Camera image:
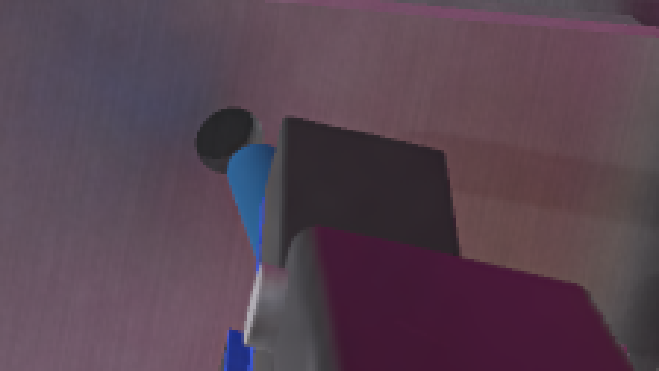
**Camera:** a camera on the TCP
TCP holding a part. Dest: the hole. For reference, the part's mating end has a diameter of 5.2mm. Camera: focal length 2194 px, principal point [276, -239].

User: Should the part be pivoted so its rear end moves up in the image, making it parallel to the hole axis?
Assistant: yes

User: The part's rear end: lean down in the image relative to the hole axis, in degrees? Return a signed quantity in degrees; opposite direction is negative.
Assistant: 10

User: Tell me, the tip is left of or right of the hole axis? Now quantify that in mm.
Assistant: right, 0.5 mm
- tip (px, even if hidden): [255, 166]
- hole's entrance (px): [229, 140]
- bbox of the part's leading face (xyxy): [231, 145, 278, 187]
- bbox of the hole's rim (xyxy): [196, 107, 263, 173]
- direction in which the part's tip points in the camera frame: [-0.21, -0.38, 0.90]

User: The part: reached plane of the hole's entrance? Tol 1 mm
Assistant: no
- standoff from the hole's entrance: 6.7 mm
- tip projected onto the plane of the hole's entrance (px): [235, 138]
